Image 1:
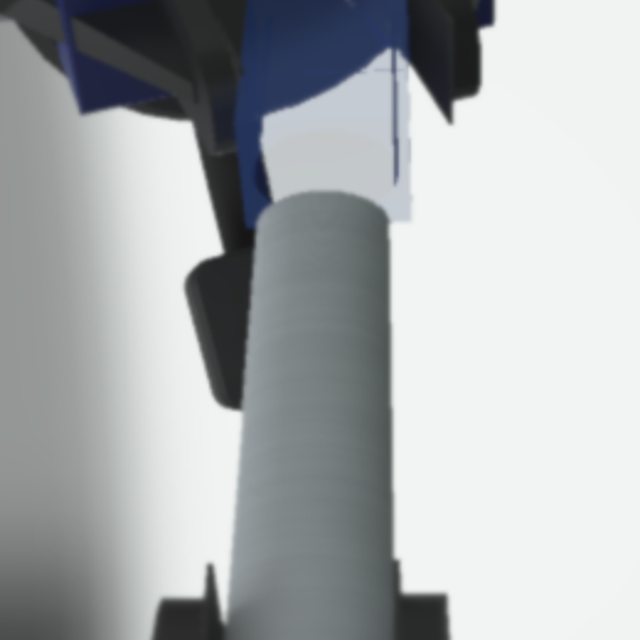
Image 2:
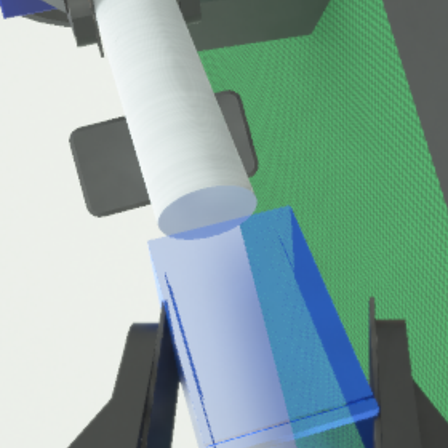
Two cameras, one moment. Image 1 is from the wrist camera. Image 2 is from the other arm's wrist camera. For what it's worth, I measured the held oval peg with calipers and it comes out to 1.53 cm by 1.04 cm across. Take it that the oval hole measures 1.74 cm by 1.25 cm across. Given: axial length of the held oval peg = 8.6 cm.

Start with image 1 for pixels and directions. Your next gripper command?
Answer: It's lined up and straight, so guide it straight in.
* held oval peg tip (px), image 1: [323, 226]
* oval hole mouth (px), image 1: [325, 174]
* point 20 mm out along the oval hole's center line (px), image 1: [321, 282]
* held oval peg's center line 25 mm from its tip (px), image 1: [318, 377]
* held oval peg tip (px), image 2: [207, 212]
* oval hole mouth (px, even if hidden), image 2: [224, 260]
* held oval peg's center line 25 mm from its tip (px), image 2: [172, 112]
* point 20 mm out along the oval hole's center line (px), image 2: [192, 170]
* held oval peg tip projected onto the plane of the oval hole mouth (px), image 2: [224, 260]
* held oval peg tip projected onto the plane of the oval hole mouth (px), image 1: [325, 174]
